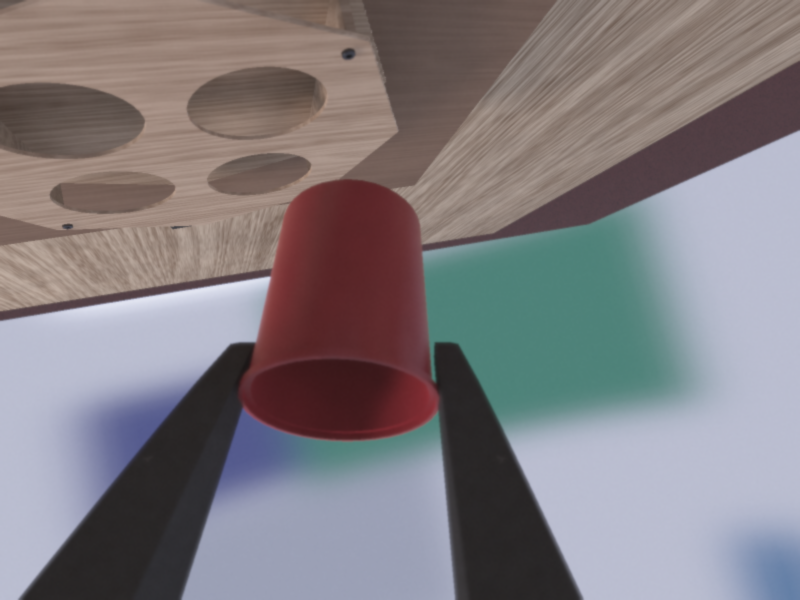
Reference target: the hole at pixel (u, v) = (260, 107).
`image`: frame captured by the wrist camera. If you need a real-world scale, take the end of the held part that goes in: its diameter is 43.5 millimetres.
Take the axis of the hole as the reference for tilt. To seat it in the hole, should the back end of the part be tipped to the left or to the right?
right
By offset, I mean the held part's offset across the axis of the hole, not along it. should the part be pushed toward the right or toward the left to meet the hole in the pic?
toward the left
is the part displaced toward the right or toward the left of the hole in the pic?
toward the right
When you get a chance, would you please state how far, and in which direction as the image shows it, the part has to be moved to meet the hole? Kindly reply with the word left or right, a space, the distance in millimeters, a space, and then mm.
left 20.6 mm
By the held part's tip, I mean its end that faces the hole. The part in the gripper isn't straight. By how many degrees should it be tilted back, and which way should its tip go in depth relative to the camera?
30°, tip toward the camera
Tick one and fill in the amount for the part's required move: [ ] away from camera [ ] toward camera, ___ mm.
Away from camera, 9.7 mm
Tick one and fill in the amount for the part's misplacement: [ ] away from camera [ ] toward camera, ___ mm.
Toward camera, 9.7 mm
